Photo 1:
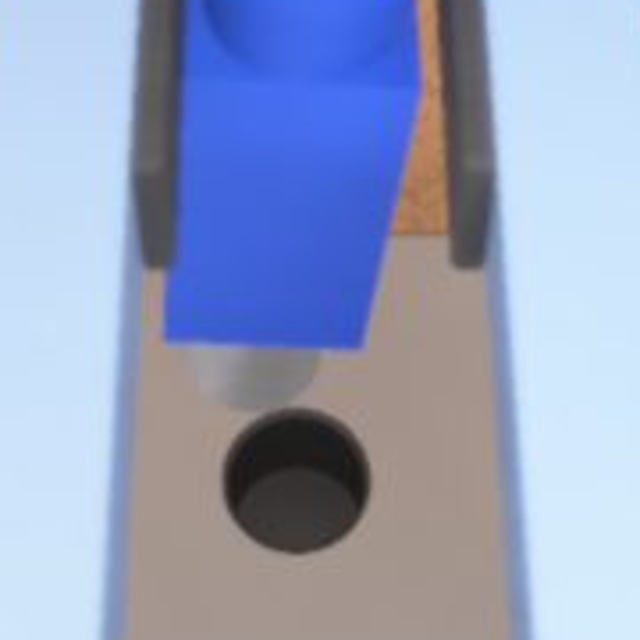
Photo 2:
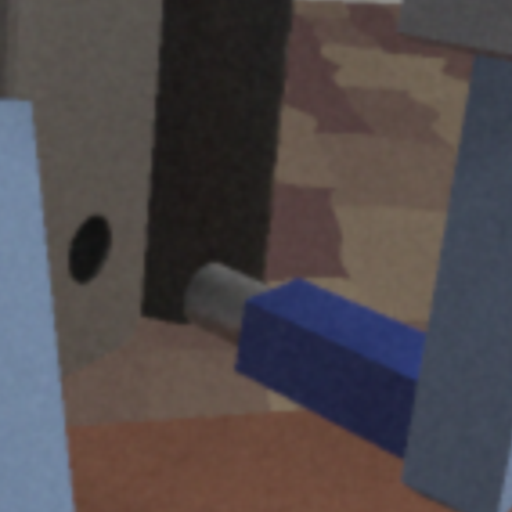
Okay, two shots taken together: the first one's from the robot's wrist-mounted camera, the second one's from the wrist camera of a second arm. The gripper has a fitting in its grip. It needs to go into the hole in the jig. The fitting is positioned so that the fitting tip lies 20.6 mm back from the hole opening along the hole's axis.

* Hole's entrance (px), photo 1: [296, 479]
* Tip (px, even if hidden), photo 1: [250, 349]
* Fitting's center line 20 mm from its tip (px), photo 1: [271, 211]
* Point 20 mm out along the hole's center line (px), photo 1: [293, 379]
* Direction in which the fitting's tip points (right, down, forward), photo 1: [-0.07, 0.67, 0.74]
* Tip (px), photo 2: [203, 293]
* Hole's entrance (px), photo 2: [90, 249]
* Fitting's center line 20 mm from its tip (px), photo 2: [312, 345]
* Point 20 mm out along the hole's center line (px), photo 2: [190, 285]
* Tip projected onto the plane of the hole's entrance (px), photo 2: [100, 256]
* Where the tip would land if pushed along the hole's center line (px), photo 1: [257, 453]
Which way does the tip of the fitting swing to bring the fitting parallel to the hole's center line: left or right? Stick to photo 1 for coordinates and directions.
Right
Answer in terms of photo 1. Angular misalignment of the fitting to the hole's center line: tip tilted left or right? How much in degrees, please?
Left, 6°
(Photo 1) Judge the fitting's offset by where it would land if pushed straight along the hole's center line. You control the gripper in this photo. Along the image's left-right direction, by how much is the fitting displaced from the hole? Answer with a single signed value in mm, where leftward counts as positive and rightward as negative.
+3.2 mm
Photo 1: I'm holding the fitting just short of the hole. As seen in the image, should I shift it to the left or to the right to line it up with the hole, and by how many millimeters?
To the right, 3.2 mm
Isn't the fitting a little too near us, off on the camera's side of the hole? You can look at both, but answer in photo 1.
No
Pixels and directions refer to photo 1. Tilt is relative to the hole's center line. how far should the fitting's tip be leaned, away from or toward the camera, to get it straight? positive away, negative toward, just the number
+3°
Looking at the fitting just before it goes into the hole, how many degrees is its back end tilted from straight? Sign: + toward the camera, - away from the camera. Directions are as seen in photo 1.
-3°
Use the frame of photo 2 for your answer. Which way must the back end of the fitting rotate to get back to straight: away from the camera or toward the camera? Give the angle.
Away from the camera, 4°
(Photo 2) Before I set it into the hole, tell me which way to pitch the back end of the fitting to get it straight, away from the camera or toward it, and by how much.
Away from the camera by 4°
